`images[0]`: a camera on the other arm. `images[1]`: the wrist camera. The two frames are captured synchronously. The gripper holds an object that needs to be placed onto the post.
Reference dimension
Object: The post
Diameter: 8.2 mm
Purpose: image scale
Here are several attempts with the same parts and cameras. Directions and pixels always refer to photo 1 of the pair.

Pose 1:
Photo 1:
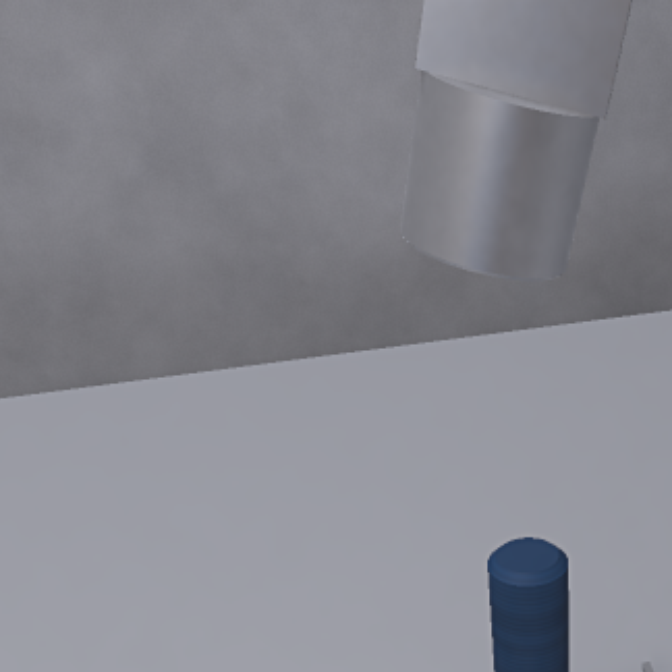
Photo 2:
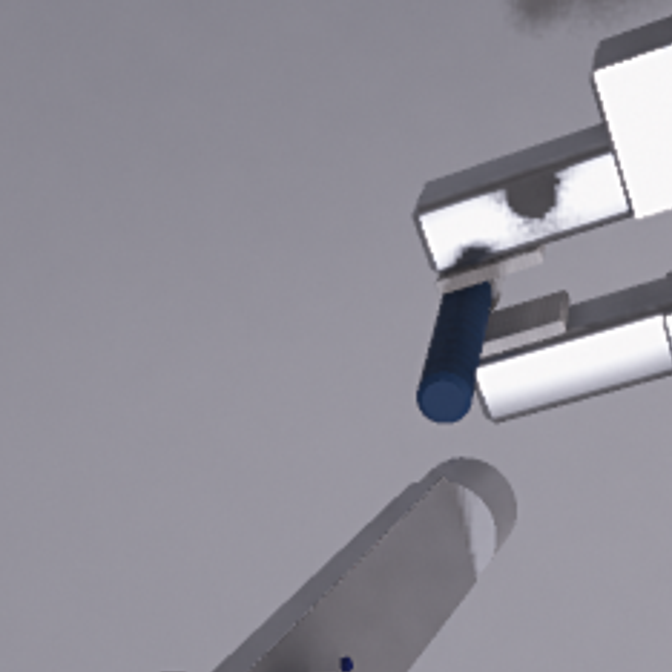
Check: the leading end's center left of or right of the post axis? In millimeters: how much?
Left, 2.7 mm
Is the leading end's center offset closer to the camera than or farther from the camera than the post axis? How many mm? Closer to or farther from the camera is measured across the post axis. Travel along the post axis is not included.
Closer, 5.4 mm
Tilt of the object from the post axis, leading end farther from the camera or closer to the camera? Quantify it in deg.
Closer, 5°
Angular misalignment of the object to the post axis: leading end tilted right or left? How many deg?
Left, 14°
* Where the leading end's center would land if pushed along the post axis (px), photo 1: (501, 587)

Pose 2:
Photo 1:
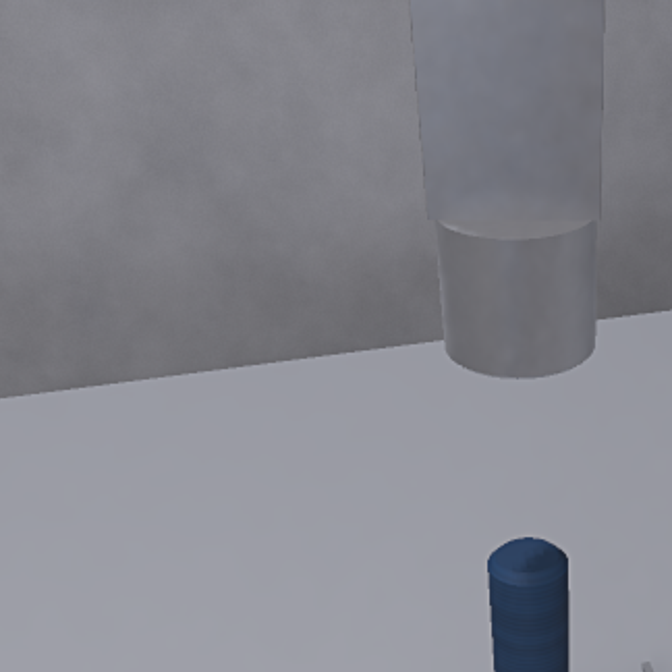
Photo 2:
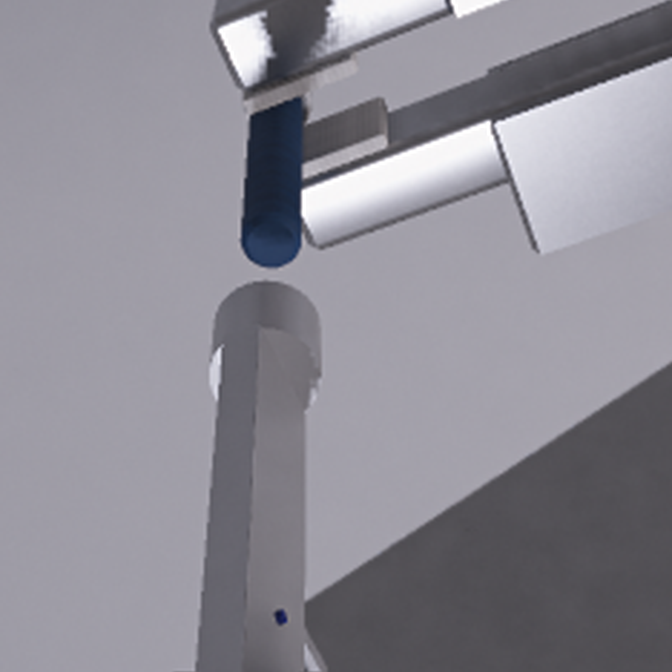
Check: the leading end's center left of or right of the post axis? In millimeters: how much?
0.0 mm
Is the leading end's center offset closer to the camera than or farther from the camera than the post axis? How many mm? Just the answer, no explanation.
0.0 mm
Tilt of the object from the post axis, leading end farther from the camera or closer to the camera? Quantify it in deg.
0°
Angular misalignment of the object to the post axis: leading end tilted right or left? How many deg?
0°
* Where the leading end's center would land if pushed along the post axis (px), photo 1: (527, 554)

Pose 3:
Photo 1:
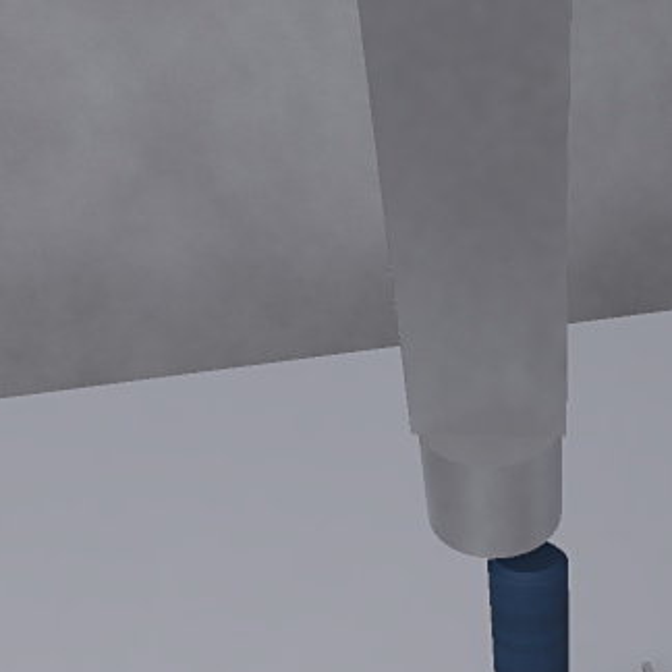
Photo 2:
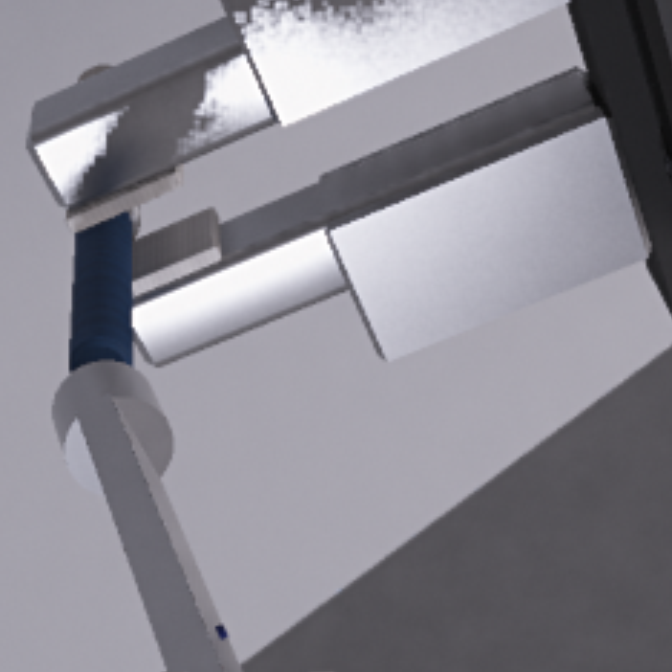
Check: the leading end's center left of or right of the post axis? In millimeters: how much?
Left, 3.0 mm
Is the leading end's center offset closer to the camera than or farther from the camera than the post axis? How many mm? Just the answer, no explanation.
Farther, 1.3 mm
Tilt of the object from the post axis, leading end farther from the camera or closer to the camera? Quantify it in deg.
Farther, 11°
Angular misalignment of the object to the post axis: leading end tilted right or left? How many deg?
0°
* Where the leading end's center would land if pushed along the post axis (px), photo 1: (497, 548)
